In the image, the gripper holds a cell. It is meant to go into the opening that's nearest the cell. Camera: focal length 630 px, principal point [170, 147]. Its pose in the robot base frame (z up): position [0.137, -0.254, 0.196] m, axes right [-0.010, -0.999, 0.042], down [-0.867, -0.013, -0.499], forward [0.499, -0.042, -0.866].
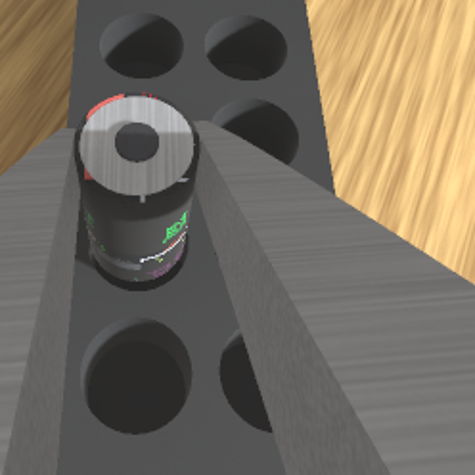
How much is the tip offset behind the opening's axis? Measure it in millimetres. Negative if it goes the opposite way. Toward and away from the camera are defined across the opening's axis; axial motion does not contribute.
0.7
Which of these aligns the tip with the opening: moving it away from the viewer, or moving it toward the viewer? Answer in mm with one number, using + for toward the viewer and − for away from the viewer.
0.7
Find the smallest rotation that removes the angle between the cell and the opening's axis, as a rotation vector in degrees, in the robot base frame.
[0, 0, 0]
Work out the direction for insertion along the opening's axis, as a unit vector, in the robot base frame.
[0.00, 0.00, -1.00]
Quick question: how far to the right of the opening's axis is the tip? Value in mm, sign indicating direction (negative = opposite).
-0.2
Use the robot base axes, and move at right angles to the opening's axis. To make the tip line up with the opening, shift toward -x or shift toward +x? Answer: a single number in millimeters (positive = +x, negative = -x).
-0.7
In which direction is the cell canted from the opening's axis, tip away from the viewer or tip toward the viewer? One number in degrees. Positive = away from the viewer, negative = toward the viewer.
0
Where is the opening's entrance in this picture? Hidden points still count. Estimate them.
[138, 242]
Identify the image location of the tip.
[137, 235]
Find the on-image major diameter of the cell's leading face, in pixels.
95 px
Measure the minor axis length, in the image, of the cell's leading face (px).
88 px
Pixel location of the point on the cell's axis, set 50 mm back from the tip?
[137, 143]
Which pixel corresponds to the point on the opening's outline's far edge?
[138, 196]
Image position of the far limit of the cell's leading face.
[137, 193]
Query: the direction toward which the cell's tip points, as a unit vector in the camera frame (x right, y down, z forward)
[-0.04, 0.50, 0.87]
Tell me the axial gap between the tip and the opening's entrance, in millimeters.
2.8 mm
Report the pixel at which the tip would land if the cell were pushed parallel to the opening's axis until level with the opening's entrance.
[137, 239]
